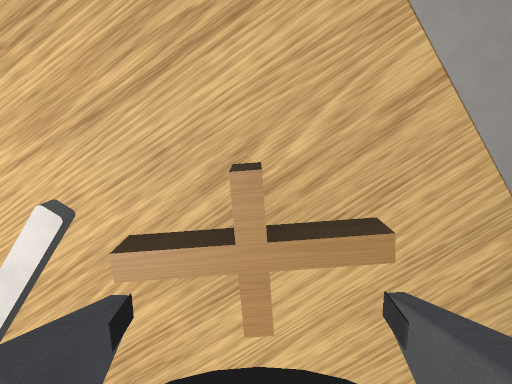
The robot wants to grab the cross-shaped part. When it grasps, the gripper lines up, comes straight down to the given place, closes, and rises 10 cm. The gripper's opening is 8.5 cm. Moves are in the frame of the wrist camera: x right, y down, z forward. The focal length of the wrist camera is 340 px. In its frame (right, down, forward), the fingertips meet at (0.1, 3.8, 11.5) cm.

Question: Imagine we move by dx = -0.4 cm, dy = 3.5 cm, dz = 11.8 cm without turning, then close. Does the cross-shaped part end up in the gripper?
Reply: Yes.
